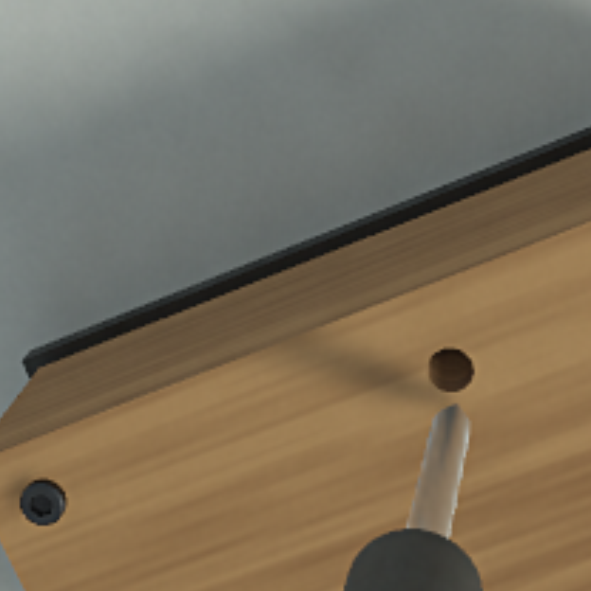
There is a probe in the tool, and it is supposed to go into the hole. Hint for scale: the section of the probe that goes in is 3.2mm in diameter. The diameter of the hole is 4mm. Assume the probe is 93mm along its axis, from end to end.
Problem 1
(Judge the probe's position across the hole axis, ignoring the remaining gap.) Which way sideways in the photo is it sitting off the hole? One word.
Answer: right
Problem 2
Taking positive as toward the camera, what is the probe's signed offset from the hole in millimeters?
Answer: -2.9 mm
